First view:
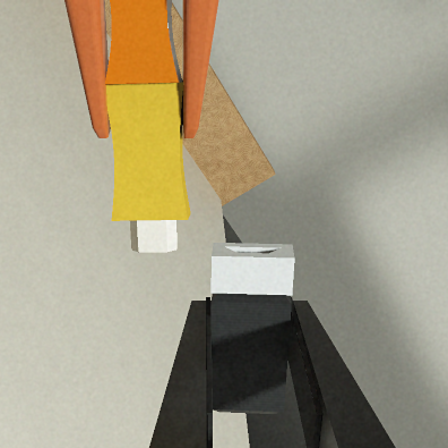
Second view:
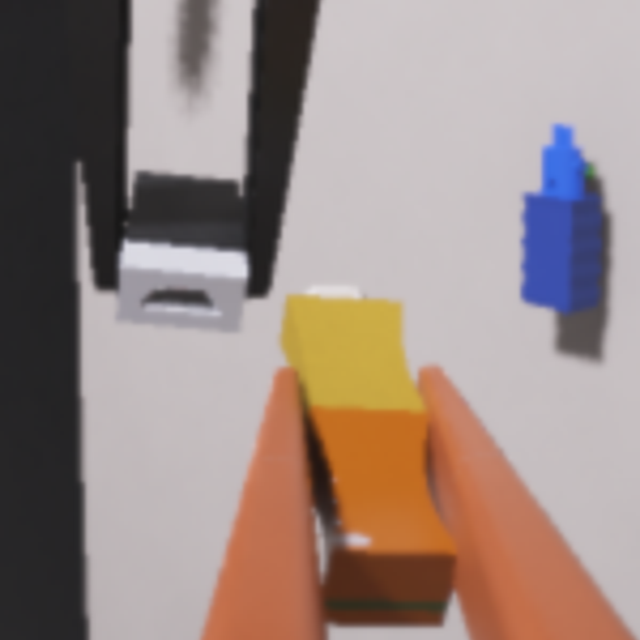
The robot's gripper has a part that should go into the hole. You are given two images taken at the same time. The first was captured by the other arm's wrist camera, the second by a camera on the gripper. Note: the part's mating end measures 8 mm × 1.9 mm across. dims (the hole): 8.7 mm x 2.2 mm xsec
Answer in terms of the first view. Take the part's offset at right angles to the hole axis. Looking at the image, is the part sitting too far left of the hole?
Yes

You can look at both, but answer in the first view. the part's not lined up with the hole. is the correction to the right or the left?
to the right

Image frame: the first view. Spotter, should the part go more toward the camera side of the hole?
No

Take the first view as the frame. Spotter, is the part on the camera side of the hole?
Yes

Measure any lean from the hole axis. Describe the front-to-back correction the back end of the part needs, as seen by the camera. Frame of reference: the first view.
Leaning toward the camera
